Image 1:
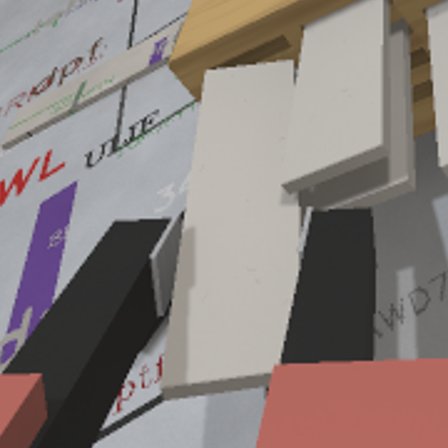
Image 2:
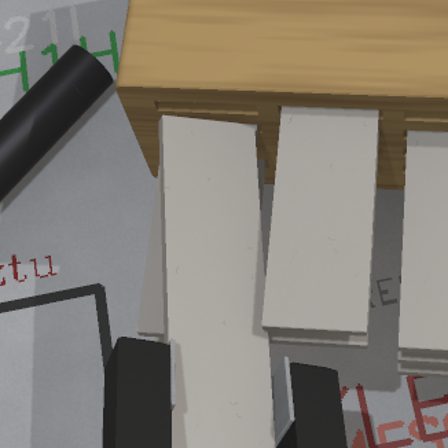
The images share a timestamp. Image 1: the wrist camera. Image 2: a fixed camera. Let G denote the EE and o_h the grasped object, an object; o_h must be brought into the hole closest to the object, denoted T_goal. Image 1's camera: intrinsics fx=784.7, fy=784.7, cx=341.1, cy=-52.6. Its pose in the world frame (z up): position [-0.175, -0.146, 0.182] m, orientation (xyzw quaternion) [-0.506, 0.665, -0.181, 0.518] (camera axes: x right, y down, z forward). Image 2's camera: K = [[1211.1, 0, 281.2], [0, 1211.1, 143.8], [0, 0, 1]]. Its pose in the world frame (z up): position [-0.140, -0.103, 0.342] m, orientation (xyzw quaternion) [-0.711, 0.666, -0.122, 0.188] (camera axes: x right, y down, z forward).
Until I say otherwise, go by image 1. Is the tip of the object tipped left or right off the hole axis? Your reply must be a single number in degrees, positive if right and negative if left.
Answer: -6
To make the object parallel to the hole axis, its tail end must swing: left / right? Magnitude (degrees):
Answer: 6° left
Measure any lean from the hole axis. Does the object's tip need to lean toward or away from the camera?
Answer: It needs to lean toward the camera.
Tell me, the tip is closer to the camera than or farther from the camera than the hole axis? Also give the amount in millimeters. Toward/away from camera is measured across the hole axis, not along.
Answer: 0 mm
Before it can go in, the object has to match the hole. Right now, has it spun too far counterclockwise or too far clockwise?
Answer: clockwise
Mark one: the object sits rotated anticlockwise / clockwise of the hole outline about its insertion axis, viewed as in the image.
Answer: clockwise
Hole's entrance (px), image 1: [249, 60]
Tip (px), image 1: [250, 69]
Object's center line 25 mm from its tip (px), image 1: [247, 131]
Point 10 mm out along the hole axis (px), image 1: [242, 84]
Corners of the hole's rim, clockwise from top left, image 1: [205, 70], [283, 34], [293, 48], [216, 84]
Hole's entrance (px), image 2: [206, 108]
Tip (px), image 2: [206, 122]
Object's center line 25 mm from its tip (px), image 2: [211, 221]
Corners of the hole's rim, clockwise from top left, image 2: [153, 101], [256, 105], [258, 114], [157, 111]
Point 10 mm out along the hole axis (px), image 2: [201, 146]
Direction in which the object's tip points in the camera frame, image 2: [-0.07, -0.89, 0.44]
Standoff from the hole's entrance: 3 mm
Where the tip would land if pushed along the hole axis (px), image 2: [208, 109]
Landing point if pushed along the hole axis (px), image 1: [252, 61]
